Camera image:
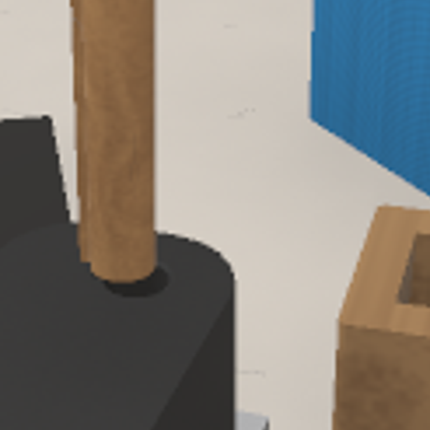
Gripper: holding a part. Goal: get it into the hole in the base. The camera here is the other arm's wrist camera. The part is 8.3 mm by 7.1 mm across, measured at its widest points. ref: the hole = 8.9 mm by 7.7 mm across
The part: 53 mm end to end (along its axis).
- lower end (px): (122, 265)
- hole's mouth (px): (137, 277)
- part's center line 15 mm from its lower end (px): (120, 136)
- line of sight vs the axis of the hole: 57 deg
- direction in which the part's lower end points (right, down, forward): [-0.03, 0.79, 0.62]
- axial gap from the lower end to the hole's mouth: 6.9 mm
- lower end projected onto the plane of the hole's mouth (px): (126, 317)
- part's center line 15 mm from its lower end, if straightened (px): (114, 140)
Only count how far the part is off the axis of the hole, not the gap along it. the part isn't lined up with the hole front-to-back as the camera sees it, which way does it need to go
back, away from the camera
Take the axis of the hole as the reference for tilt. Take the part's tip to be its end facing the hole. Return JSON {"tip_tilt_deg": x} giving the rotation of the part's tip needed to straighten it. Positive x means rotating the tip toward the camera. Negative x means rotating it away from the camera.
{"tip_tilt_deg": -3}
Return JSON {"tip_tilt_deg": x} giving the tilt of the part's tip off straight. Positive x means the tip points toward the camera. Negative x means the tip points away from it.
{"tip_tilt_deg": 3}
